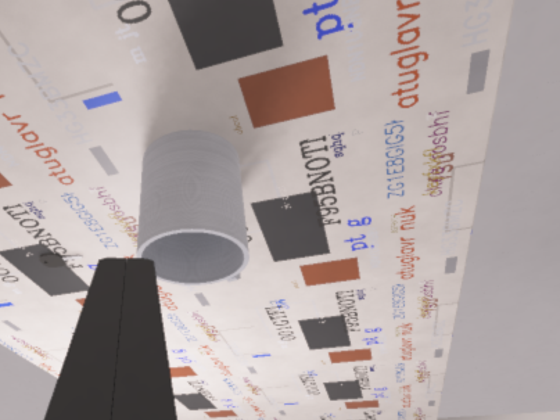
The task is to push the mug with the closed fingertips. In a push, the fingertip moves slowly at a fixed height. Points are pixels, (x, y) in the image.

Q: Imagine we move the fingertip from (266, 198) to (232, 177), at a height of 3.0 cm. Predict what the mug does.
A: It slides, and turns counterclockwise by about 30° (seen from above).
